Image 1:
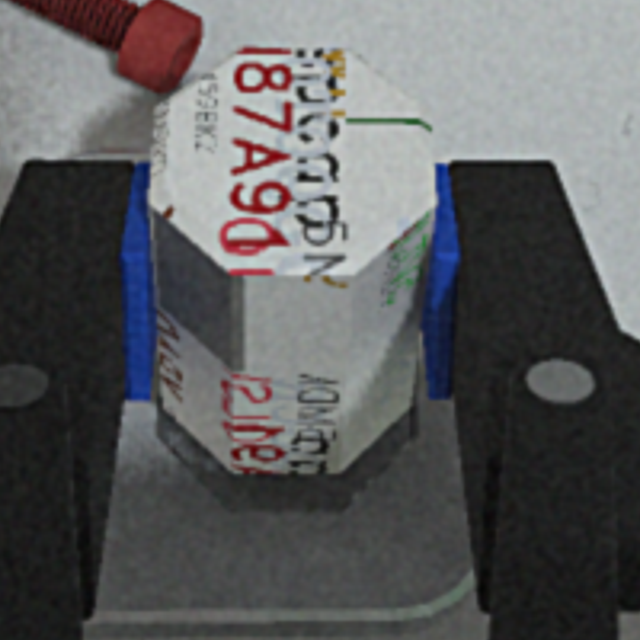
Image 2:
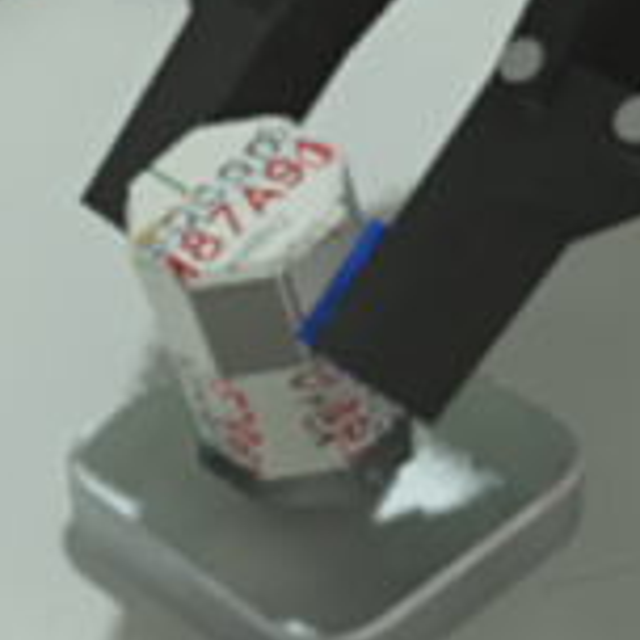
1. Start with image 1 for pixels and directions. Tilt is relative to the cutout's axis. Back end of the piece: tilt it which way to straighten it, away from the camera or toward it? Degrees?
Toward the camera, 14°
